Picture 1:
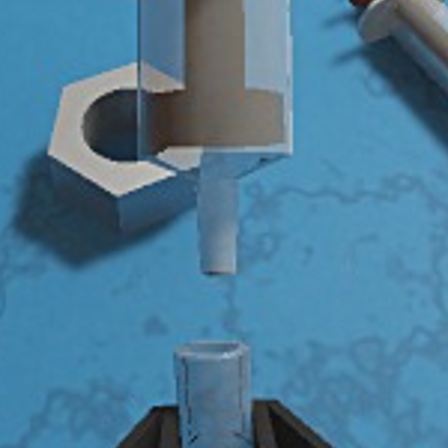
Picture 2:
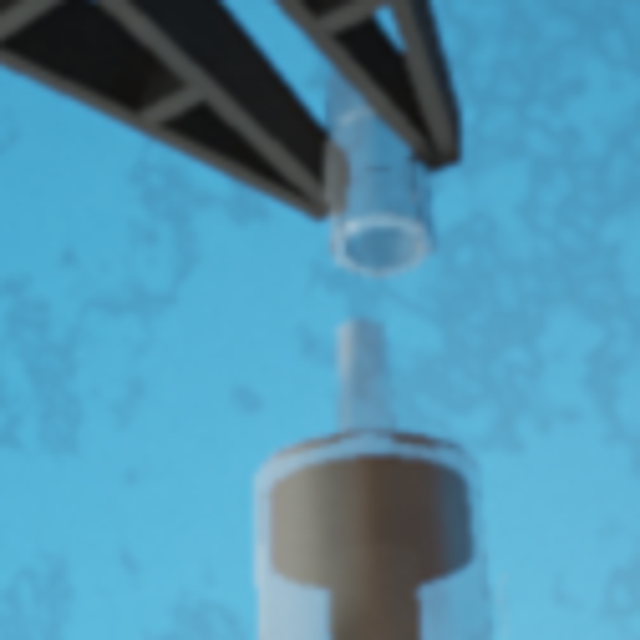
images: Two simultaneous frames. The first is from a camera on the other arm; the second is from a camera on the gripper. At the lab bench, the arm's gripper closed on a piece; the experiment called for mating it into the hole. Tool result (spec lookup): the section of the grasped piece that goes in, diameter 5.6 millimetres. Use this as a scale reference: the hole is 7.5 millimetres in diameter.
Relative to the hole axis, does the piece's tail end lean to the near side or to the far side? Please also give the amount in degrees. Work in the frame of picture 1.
Far side, 1°

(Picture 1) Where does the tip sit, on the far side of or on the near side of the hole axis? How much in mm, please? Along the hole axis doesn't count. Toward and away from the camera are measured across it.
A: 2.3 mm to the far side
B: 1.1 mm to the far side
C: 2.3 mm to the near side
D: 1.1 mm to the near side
C

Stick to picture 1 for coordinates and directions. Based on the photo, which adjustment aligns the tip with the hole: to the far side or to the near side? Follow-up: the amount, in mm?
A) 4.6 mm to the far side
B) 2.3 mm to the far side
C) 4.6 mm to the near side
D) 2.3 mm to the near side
B

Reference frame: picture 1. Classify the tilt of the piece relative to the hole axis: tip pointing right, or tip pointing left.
Left

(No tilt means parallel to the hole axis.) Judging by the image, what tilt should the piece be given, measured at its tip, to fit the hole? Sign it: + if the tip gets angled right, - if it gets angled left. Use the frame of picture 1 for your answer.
2°
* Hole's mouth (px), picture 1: [211, 347]
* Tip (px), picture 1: [218, 273]
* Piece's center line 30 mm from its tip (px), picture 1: [214, 43]
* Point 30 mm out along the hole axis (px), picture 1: [199, 122]
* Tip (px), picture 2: [362, 330]
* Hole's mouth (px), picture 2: [383, 249]
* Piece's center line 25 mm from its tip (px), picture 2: [373, 583]
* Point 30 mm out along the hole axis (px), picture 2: [401, 527]
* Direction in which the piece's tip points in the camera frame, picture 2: [-0.07, -0.95, 0.30]
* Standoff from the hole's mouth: 10.2 mm
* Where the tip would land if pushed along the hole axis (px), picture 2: [357, 243]
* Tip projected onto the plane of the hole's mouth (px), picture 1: [222, 350]

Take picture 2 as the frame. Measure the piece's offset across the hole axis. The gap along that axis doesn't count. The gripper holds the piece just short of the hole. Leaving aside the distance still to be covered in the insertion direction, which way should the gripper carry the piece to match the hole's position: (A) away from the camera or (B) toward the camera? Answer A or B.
A

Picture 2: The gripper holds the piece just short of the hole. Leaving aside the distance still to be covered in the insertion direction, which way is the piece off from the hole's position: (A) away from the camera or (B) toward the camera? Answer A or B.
B
